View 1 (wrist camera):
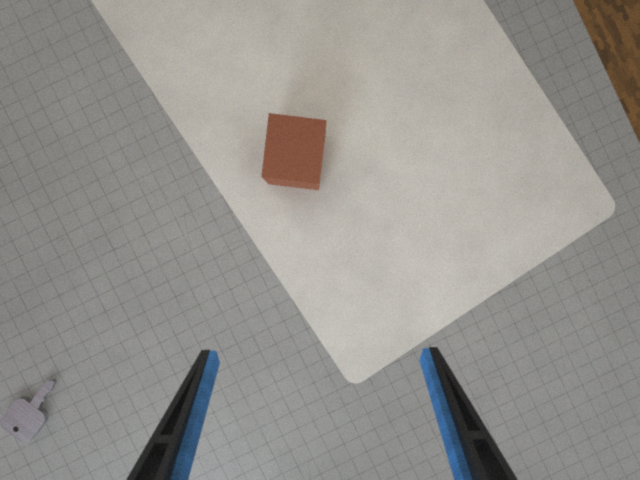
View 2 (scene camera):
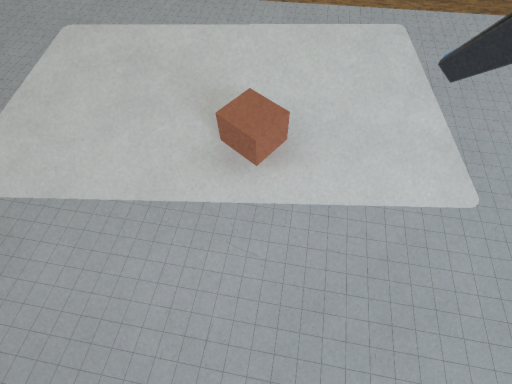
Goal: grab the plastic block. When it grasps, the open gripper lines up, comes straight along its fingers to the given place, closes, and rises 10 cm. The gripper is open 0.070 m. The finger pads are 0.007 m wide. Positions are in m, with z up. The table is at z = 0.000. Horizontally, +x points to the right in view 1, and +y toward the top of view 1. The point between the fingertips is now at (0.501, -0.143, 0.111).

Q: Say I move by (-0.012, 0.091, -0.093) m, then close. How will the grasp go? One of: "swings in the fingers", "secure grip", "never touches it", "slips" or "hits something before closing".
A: secure grip

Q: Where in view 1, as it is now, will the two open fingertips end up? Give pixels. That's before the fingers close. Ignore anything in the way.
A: (244, 157) and (355, 156)

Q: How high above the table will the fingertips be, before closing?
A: 0.018 m

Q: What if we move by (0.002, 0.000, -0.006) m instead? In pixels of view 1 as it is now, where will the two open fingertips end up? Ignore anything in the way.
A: (229, 349) and (421, 347)

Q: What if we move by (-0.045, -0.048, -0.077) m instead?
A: (183, 387) and (302, 386)

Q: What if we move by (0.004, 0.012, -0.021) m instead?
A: (245, 308) and (415, 306)

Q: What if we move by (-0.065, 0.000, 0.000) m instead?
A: (31, 355) and (234, 352)
